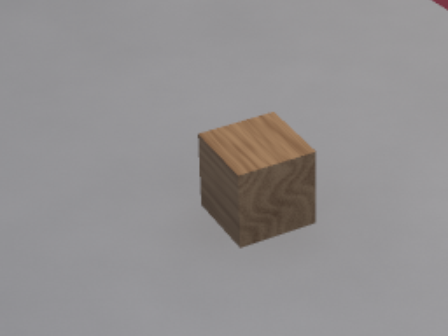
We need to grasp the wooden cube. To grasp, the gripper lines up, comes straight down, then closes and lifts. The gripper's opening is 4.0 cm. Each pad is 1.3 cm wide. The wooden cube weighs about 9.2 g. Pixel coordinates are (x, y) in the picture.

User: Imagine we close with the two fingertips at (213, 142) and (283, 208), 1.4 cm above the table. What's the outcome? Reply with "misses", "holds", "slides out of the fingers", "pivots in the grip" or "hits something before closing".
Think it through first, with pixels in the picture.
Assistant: Way in: clear.
The fingers overlap it by 1.0 cm from their tips.
Width at the pads: 2.4 cm
Once gripped, the pads press on it head-on.
Weight: about 9.2 g
Center of mass: (257, 178), 0.3 cm horizontally from the middle of where it's gripped
The pads can hold that.
Answer: holds
